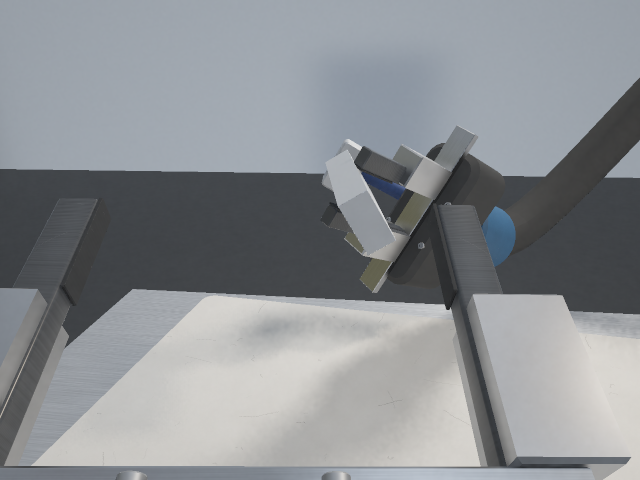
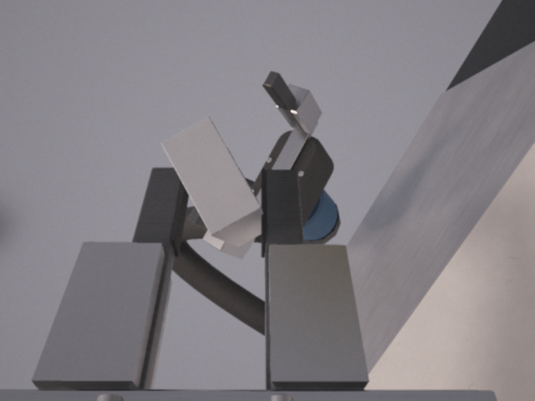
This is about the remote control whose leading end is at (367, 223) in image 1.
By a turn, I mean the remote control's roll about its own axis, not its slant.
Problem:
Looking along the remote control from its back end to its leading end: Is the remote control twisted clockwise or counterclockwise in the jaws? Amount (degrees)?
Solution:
30° counterclockwise
